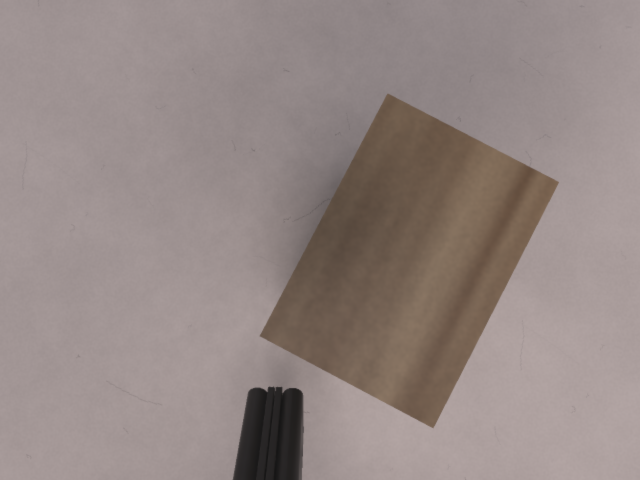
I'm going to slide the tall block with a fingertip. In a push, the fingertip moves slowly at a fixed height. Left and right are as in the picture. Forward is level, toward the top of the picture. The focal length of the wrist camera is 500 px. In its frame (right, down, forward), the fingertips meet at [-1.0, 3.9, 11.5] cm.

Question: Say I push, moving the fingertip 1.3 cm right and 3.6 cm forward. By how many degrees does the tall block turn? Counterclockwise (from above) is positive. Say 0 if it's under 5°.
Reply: -26

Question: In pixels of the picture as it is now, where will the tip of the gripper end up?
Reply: [335, 255]

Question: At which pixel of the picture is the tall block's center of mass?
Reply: [381, 258]

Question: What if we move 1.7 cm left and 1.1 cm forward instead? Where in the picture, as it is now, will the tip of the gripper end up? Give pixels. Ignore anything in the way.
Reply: [201, 362]

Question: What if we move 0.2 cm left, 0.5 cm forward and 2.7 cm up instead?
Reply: [251, 432]

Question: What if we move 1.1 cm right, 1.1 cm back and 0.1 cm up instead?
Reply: [325, 462]
